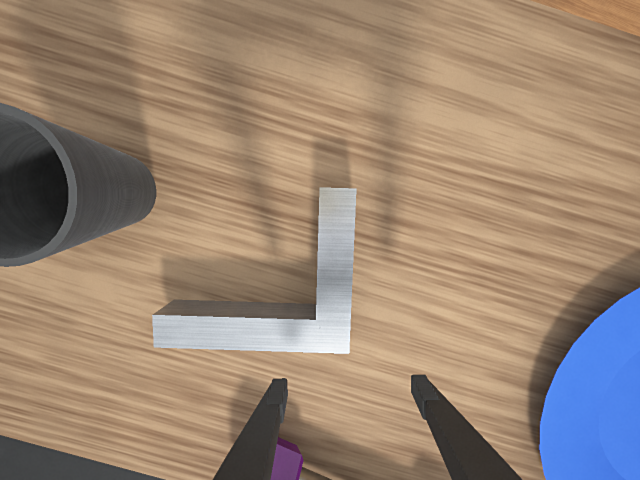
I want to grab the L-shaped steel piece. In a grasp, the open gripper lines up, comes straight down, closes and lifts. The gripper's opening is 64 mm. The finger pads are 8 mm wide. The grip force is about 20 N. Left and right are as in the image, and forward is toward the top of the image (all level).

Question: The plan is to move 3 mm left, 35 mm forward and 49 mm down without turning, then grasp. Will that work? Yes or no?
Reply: Yes

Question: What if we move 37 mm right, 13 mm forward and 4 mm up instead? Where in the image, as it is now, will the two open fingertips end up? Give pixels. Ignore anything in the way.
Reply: (360, 368) and (489, 364)

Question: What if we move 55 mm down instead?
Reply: (296, 339) and (388, 336)
